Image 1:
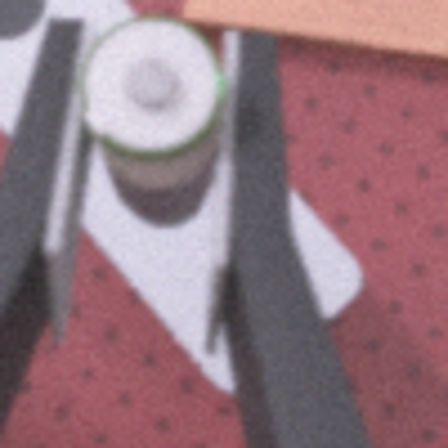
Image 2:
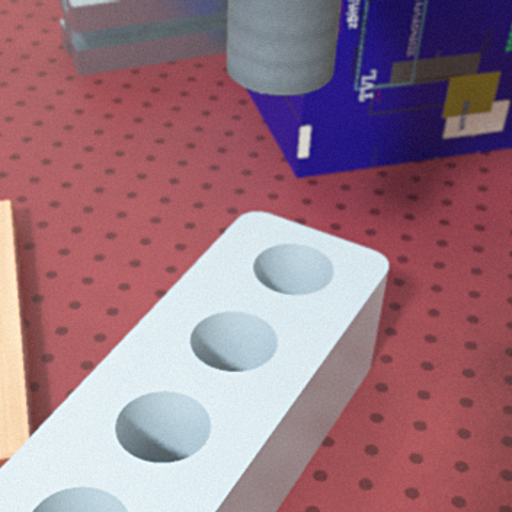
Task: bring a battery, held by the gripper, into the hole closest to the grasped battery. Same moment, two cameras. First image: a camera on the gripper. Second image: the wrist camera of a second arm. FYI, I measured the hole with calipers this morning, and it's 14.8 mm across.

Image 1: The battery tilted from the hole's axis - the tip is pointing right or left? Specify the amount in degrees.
0°
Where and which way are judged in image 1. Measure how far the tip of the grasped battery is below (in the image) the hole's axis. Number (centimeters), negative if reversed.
+0.5
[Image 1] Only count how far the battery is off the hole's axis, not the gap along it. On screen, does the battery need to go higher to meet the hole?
Yes
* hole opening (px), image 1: [165, 186]
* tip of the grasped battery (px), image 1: [162, 170]
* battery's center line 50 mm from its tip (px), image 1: [151, 84]
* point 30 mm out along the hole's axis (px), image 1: [161, 154]
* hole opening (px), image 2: [233, 340]
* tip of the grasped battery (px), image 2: [279, 70]
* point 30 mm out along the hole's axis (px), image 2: [239, 189]
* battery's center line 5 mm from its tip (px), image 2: [282, 34]
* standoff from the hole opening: 4.7 cm
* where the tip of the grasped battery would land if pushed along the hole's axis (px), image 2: [262, 331]
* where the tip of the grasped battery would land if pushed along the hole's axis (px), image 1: [168, 217]
